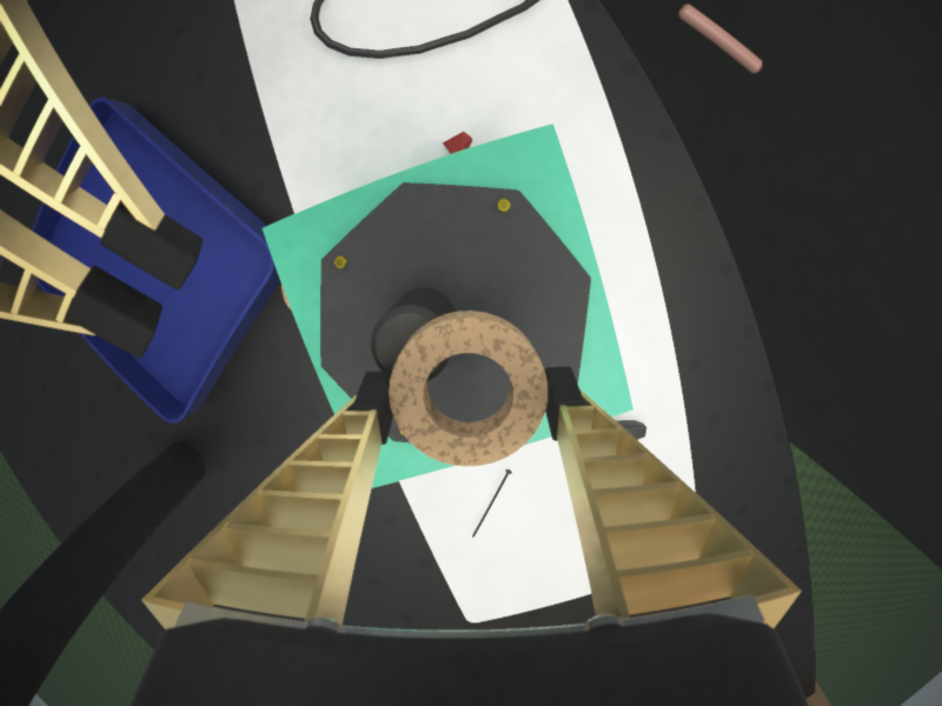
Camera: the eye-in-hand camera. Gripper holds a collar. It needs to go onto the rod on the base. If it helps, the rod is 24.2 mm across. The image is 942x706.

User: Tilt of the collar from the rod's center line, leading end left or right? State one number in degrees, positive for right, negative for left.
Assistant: -0.1
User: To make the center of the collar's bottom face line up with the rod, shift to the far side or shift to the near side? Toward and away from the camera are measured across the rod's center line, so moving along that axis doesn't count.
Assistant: Near side
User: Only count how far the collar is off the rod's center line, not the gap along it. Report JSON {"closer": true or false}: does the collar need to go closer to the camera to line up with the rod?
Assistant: {"closer": true}
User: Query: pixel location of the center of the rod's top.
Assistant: (409, 347)
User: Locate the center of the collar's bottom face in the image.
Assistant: (468, 383)
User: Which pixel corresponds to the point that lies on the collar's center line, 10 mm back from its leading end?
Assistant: (468, 395)
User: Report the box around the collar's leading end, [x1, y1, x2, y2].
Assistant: [395, 310, 541, 449]
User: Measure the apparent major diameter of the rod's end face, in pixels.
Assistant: 69
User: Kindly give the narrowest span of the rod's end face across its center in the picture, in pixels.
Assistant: 66
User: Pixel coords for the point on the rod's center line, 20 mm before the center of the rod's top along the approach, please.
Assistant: (399, 367)
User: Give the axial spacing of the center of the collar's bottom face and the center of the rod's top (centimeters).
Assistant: 0.03
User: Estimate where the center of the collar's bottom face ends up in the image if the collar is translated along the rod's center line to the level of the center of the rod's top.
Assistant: (468, 383)
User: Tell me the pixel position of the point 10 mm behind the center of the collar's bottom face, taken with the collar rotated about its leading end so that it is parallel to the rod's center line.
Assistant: (468, 395)
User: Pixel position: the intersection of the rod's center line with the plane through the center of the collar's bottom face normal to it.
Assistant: (409, 347)
